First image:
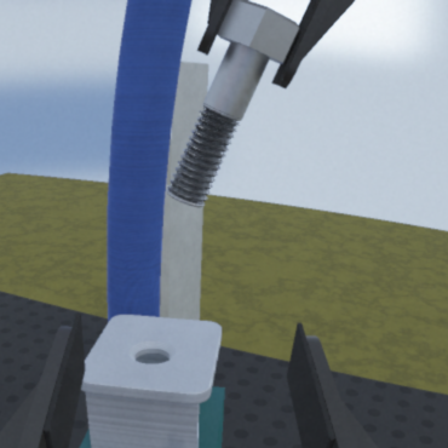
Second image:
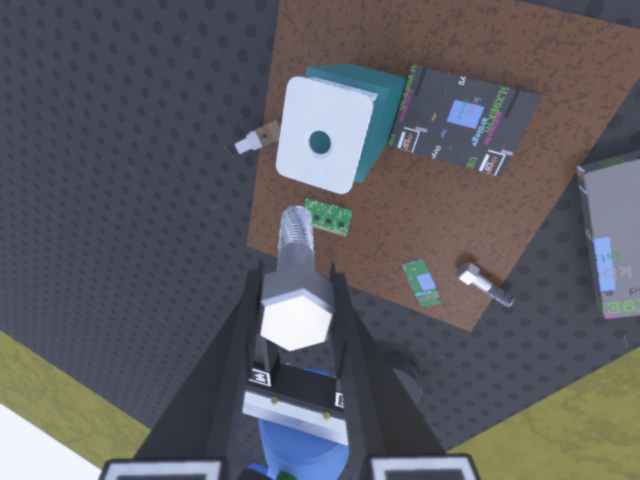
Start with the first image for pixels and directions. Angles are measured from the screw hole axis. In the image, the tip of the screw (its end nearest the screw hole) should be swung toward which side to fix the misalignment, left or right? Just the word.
right
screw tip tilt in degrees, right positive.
-21
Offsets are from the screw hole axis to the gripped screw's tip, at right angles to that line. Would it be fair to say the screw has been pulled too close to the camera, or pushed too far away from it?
pulled
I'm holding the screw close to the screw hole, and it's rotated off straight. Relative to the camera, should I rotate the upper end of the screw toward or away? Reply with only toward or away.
away
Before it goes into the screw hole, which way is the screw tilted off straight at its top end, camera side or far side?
Camera side
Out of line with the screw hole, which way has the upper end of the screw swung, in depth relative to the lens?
Toward the lens
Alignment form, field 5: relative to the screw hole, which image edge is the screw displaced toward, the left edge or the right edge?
Right edge
